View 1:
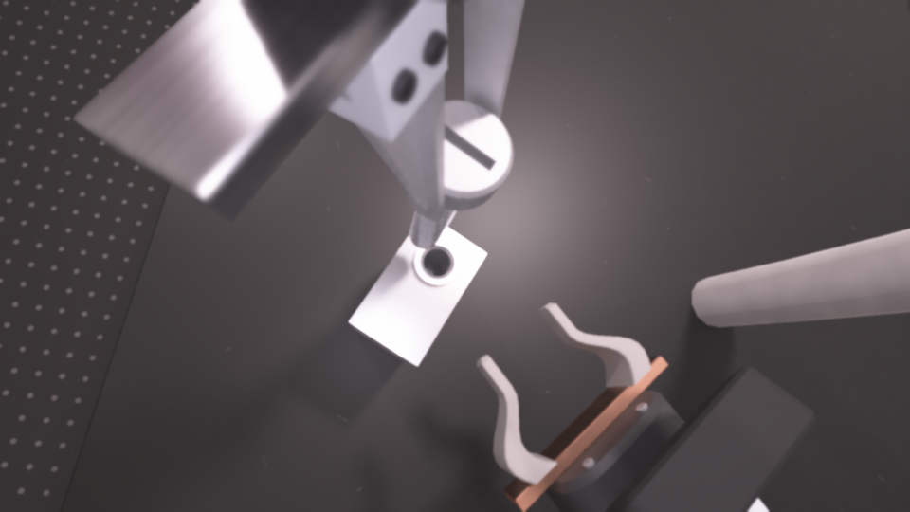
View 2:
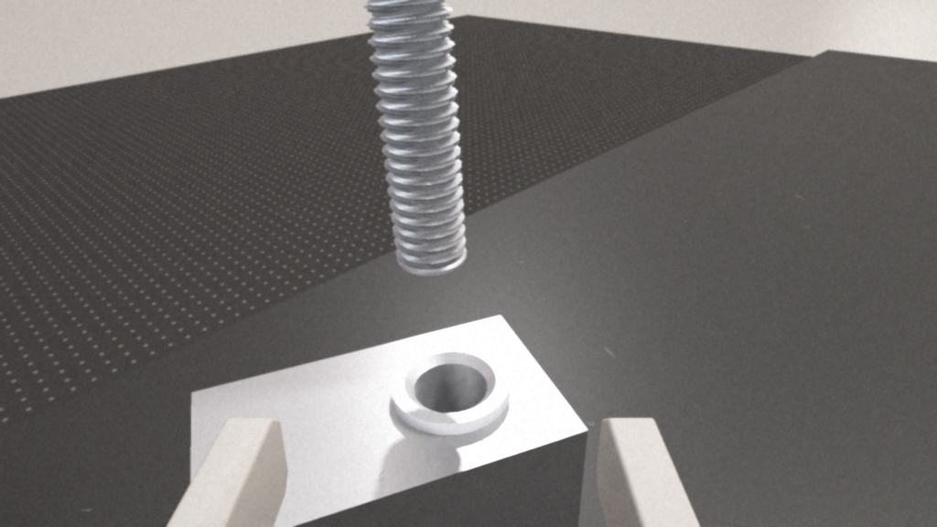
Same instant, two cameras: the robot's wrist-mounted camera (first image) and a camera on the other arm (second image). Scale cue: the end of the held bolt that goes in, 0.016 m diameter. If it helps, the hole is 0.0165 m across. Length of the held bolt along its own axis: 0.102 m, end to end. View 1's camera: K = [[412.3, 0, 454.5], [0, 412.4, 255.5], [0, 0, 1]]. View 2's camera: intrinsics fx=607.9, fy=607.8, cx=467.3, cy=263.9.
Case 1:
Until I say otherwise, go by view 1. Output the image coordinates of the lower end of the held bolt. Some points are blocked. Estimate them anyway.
(424, 235)
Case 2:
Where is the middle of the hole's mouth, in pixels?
(437, 261)
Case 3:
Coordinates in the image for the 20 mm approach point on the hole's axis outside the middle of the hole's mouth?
(443, 254)
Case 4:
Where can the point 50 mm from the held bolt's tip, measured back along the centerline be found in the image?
(437, 204)
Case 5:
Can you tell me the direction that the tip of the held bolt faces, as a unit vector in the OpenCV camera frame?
[-0.18, 0.20, 0.96]
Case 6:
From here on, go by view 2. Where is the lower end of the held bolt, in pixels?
(432, 258)
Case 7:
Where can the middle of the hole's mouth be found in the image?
(450, 380)
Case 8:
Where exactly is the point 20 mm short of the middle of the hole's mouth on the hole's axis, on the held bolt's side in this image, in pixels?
(446, 305)
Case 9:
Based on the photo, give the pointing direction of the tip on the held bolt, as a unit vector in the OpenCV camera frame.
[0.05, 0.86, 0.51]
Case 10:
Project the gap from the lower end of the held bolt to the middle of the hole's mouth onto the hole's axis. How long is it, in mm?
23.4 mm
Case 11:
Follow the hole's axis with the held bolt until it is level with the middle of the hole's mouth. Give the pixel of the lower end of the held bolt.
(437, 342)
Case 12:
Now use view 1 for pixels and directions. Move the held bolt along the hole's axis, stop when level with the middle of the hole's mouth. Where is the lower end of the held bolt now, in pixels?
(418, 246)
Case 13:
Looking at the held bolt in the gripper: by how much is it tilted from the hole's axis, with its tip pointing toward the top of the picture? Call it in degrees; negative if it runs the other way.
1
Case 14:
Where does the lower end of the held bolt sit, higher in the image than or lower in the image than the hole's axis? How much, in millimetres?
Higher, 8.9 mm
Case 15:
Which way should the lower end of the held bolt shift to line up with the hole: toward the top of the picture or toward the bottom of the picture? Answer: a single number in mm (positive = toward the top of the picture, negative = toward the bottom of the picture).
-8.9
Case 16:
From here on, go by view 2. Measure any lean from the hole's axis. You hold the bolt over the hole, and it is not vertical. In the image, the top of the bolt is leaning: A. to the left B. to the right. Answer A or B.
A
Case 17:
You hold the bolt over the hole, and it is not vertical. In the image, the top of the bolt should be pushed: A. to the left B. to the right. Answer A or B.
B
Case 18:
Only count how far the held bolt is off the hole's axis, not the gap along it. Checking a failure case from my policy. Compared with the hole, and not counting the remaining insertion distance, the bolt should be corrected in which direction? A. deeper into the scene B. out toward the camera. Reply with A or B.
B
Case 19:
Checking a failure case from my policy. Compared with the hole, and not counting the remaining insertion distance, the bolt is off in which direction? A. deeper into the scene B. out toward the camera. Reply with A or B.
A
